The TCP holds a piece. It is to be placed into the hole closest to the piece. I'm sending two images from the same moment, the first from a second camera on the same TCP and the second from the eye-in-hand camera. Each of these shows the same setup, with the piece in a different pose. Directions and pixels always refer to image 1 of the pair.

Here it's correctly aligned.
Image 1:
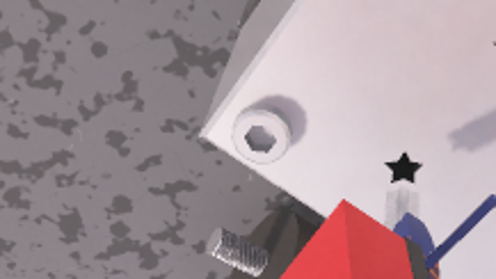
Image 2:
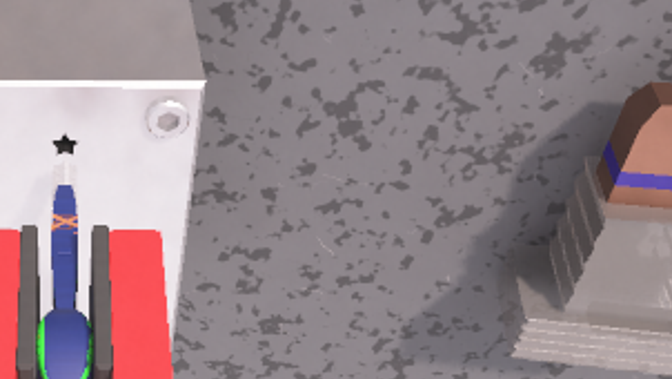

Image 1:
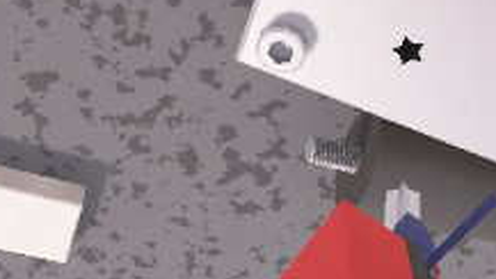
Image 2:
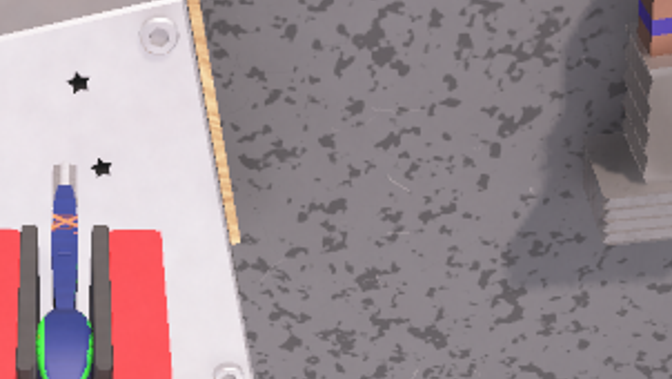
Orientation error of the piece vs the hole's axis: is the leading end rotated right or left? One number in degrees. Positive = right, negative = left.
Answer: -2
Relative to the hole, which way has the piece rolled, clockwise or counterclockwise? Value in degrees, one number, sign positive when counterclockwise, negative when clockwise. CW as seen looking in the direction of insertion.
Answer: -15
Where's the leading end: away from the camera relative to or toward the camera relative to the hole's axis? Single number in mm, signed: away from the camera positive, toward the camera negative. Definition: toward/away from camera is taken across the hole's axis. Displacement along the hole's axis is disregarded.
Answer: +0.5

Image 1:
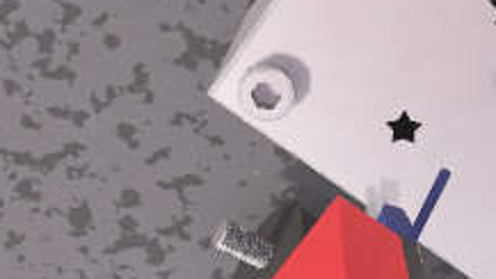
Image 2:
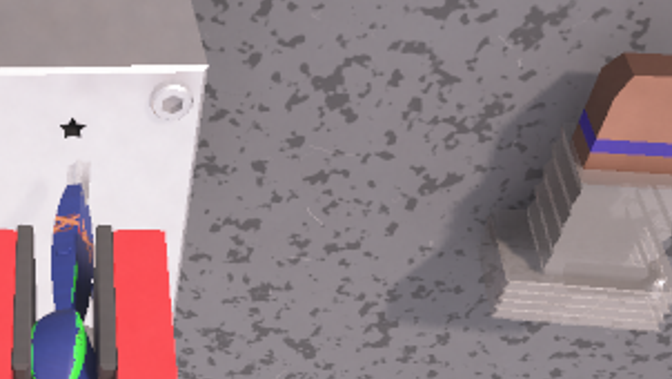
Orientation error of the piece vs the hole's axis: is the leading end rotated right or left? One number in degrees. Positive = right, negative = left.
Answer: -4
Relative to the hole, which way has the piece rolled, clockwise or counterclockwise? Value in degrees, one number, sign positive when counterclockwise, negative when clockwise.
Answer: +17
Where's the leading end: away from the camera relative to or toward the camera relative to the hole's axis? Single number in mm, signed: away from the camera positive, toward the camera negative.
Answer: +1.4

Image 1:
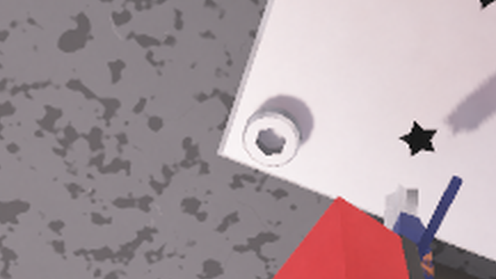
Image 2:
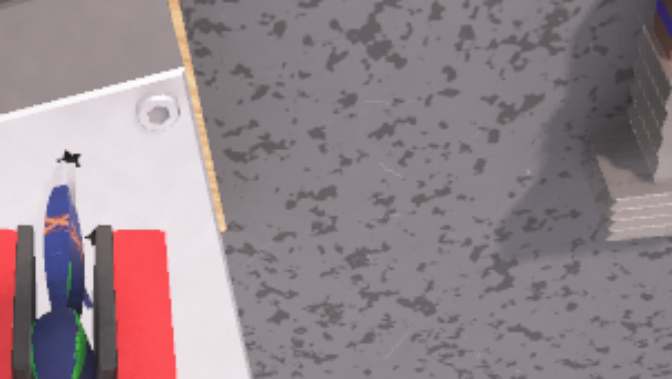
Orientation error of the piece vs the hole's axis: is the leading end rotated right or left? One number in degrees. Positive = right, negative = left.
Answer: -2
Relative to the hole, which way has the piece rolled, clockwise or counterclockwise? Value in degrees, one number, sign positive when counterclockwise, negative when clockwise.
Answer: +1
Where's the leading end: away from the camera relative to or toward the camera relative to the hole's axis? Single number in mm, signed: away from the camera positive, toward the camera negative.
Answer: +3.9
